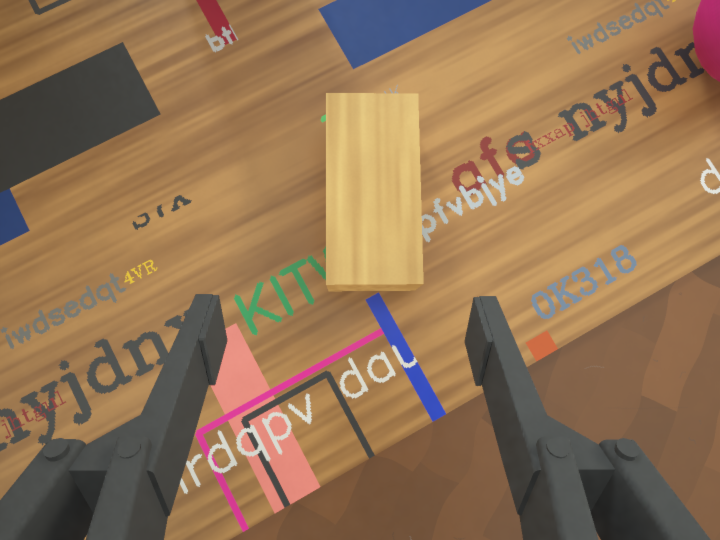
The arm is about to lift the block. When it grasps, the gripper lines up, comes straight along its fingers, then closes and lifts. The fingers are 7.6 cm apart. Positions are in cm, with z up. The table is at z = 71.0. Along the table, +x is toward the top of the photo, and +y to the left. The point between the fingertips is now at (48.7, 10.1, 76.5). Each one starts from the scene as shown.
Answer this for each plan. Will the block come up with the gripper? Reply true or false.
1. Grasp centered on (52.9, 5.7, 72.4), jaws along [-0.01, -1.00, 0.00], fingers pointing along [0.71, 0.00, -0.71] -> false
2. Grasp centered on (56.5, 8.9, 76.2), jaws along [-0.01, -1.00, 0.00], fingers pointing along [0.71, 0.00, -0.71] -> false
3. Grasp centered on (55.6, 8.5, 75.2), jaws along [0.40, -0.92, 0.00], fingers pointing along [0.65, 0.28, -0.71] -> false
